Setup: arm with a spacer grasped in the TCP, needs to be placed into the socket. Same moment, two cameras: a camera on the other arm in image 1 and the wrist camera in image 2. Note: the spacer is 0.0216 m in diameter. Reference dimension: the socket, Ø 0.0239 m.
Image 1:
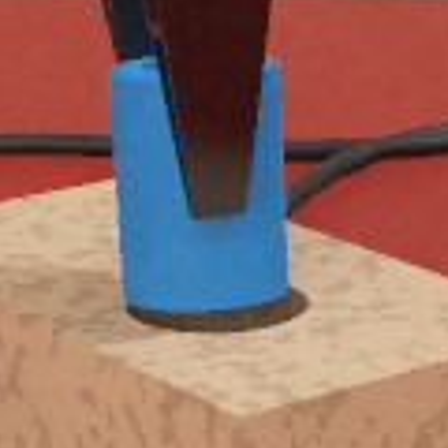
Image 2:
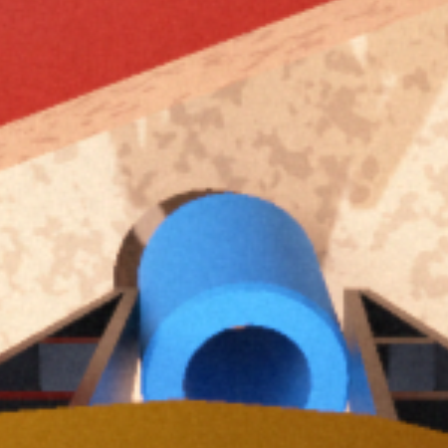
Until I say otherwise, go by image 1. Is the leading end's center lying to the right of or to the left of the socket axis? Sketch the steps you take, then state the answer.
Leading end at [206, 292], socket at [217, 304]
Gap along the axis ≈ 1.1 mm
Pushed straight in, it lands at [206, 300]
Its miss has a component of 10.8 px to the left
Scale that way ≈ 7.7 px/mm
Offset = 10.8 / 7.7 = 1.4 mm
Final answer: Left

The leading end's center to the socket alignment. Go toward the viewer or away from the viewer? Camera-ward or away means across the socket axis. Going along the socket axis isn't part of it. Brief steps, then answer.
Image 1: leading end at [206, 292], socket at [217, 304]
Image 2: leading end at [229, 278], socket at [212, 282]
Let g be the gap along the axis, d the offset away from image 1's camera, and s the offset to the right in image 1
s ≈ -1.4 mm
In image 1 it looks 1.6 mm out along the axis: 0.95 g + 0.31 d = 1.6
In image 2 it looks 2.0 mm across the axis (right is positive): 0.99 d - 0.13 s = 2.0
Solving: g = 1.1 mm, d = 1.8 mm
Final answer: Toward

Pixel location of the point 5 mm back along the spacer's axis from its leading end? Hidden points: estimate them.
[203, 254]

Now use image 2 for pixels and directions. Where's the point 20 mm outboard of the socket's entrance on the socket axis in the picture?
[205, 351]

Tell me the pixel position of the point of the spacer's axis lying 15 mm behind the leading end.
[237, 328]

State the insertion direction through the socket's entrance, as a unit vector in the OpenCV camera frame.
[0.00, -0.34, 0.94]

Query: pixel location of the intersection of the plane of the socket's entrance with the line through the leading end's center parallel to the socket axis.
[229, 275]
